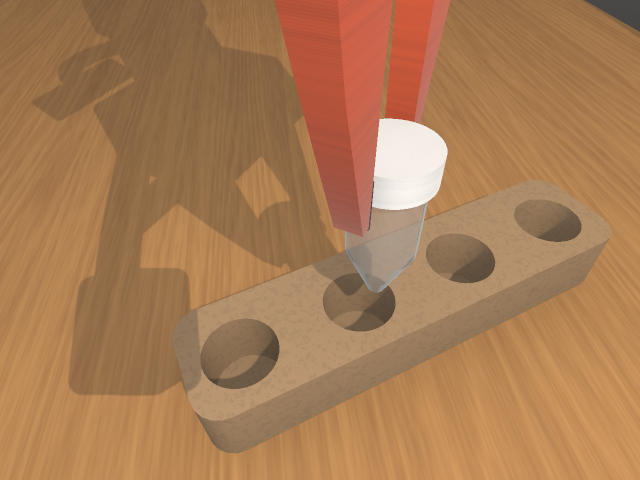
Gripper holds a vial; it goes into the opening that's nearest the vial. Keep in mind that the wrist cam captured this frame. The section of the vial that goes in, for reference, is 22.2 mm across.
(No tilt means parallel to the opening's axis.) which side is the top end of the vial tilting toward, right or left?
right

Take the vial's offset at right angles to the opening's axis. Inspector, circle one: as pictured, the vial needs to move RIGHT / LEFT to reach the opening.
Left

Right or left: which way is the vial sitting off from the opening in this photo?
right

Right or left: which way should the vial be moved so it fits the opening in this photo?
left
